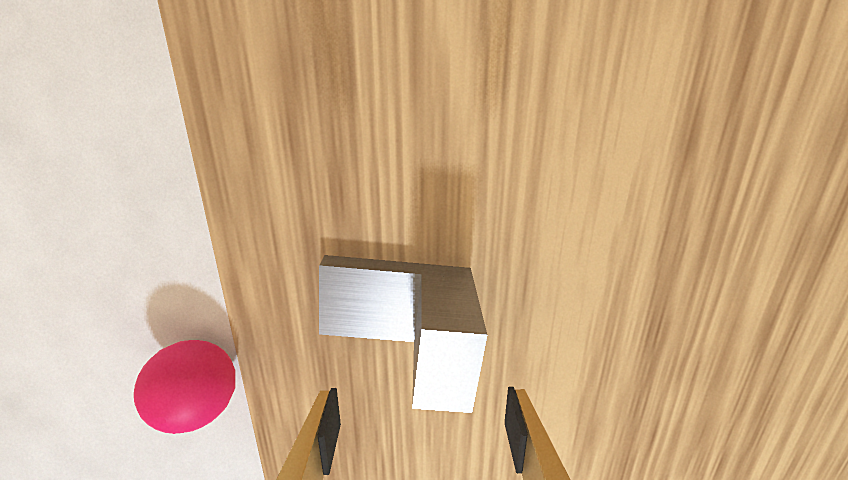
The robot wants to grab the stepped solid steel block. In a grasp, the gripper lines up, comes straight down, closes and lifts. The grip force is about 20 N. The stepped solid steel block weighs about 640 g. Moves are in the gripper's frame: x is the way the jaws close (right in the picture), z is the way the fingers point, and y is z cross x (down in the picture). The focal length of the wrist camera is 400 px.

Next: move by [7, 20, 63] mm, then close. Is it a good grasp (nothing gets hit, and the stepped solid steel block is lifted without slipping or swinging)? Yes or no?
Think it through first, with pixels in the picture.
Open fingertips: [382, 334] and [490, 334]
Their height above the table: 28 mm
Way in: clear.
The fingers overlap it by 29 mm from their tips.
Width at the pads: 26 mm
Once gripped, the pads press on it about 5° from head-on.
Weight: about 640 g
Center of mass: [421, 321], 11 mm horizontally from the middle of where it's gripped
The pads can hold that.
Answer: Yes

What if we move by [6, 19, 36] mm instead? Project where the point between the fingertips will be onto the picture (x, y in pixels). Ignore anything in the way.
[437, 372]

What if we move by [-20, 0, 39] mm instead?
[370, 329]

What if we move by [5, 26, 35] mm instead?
[433, 387]

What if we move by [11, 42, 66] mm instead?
[445, 367]
